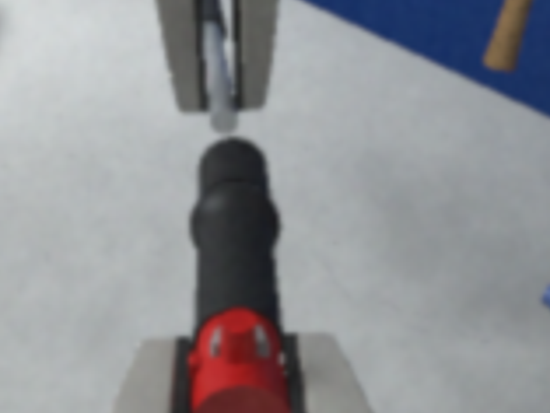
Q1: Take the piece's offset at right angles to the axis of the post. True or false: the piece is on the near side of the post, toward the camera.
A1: True

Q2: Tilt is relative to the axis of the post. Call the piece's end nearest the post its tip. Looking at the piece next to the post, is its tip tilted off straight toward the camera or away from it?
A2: Its tip is tilted off away from the camera.

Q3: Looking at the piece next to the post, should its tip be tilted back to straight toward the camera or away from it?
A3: Its tip should be tilted back toward the camera.

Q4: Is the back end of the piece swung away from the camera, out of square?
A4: No

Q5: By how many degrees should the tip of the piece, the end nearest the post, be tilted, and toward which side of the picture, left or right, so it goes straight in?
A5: 3° to the left

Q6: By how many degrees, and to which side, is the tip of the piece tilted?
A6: 3° to the right
